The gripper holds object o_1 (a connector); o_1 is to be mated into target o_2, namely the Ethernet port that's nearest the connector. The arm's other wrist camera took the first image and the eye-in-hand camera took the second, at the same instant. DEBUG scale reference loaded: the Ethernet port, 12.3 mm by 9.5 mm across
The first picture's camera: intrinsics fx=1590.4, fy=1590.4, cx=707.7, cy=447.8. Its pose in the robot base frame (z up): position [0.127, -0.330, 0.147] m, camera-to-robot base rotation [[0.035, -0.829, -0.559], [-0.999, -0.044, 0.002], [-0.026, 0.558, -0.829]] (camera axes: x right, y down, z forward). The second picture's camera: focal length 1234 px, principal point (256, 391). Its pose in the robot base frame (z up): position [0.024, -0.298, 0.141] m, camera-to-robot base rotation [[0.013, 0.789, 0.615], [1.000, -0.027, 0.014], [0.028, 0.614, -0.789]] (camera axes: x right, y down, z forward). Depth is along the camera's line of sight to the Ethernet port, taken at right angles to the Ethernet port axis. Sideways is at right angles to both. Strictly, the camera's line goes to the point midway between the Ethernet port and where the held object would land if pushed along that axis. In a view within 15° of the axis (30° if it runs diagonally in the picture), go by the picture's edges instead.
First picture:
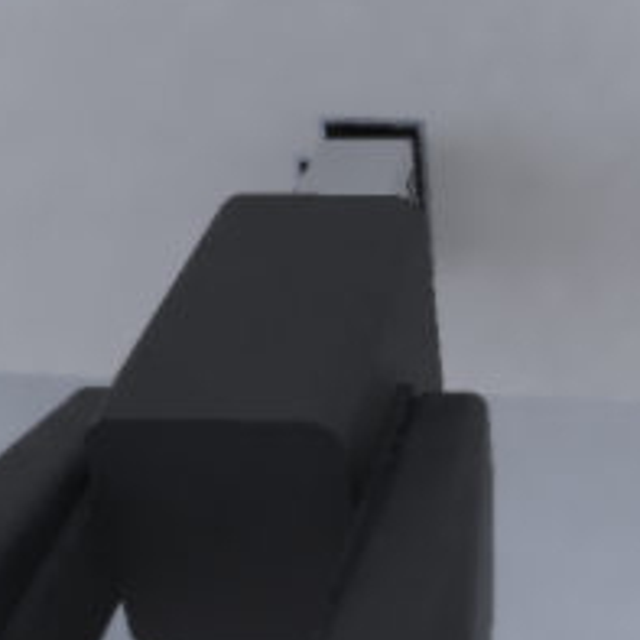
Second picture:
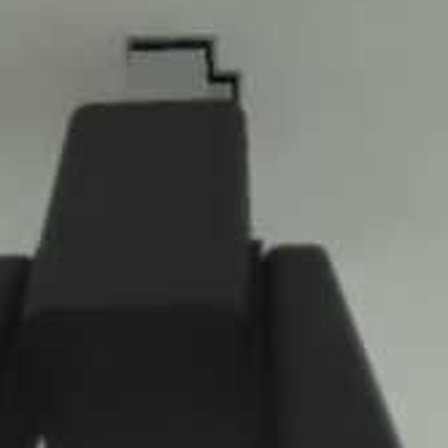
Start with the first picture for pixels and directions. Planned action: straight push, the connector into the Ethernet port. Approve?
Yes. It's lined up and straight, so push it straight in.
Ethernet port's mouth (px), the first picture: (377, 197)
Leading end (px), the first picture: (375, 209)
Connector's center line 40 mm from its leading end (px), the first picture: (246, 512)
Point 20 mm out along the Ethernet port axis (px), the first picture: (319, 324)
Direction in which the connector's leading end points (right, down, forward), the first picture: [0.01, -0.55, 0.84]
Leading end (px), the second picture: (172, 109)
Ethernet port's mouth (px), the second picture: (174, 104)
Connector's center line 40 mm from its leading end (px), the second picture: (145, 379)
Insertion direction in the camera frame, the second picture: [-0.03, -0.61, 0.79]
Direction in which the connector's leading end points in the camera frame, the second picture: [-0.01, -0.62, 0.78]
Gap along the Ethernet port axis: 2 mm
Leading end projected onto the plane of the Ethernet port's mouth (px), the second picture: (173, 102)
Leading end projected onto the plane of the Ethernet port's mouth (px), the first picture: (379, 200)
